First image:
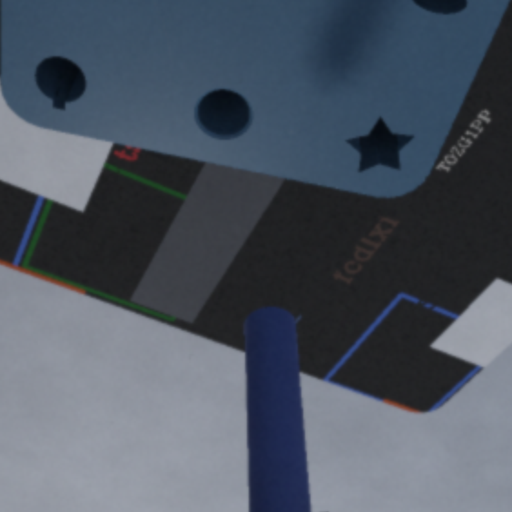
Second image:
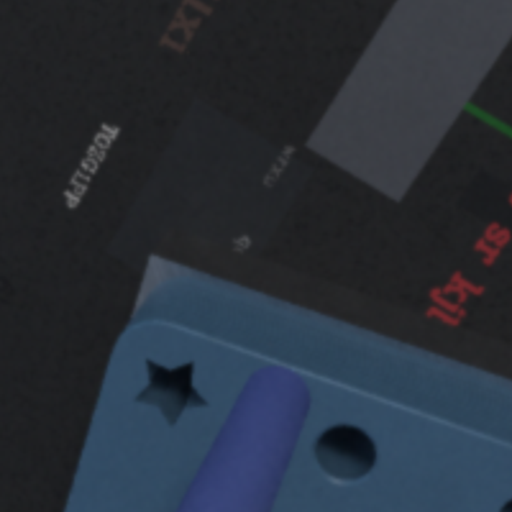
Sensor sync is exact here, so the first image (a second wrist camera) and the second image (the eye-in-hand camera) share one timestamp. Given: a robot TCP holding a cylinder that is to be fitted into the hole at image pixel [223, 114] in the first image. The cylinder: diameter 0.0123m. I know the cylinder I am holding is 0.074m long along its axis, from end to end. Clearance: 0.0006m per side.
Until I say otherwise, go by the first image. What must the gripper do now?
Tilt the cylinder's tail end 4° left, pivoting on its leading end. Shift the cylinder 15.0 mm left and 30.3 mm toward the camera. Then guide it straight in.
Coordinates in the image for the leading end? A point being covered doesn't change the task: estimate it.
(269, 321)
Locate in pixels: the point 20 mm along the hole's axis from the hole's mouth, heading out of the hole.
(218, 159)
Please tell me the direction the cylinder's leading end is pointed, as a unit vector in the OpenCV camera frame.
[-0.01, -0.71, 0.70]
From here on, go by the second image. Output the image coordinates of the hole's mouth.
(345, 454)
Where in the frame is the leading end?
(277, 395)
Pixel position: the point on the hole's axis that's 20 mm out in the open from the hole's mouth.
(340, 499)
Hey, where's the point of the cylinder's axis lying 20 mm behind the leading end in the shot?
(257, 440)
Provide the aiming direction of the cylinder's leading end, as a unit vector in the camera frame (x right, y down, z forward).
[0.29, -0.21, 0.93]
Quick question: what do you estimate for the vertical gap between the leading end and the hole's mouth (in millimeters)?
42.2
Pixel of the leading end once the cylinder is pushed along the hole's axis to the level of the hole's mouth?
(299, 316)
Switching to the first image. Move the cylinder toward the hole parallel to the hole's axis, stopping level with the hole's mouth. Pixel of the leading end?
(273, 212)
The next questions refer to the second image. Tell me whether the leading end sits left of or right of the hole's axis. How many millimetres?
15.2 mm left
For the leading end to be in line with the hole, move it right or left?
right
